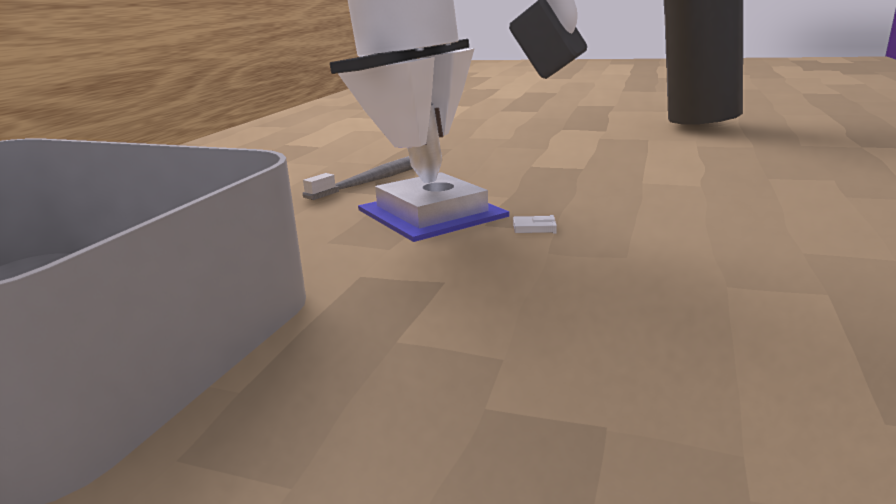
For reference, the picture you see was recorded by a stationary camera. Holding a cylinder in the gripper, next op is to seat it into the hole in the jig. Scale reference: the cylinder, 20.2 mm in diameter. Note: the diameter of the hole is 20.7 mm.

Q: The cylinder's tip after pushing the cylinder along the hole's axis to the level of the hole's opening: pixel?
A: (430,190)
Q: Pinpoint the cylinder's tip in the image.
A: (429,181)
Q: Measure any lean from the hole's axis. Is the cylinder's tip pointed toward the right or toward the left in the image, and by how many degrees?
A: Toward the right, 6°
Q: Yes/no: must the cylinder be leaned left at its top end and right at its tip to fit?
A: no
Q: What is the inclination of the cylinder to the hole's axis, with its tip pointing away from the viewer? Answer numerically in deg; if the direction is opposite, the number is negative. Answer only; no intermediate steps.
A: -2
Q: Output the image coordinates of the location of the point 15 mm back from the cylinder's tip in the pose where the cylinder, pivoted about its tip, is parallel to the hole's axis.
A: (428,157)
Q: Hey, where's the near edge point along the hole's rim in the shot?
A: (438,191)
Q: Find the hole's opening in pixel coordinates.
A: (438,186)
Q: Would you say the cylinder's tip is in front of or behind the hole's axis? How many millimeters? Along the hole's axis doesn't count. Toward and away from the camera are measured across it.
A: Hard to tell from this view: somewhere between 13.0 mm in front and 3.0 mm in front. A closer look or another angle would help.
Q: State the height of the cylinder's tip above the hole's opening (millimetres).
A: 6.3
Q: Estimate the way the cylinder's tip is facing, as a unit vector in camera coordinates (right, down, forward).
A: [0.15, 0.92, 0.35]
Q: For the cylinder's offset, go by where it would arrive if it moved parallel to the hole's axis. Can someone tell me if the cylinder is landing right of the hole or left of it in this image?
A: It's landing left of it.
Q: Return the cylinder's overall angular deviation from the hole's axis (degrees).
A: 7
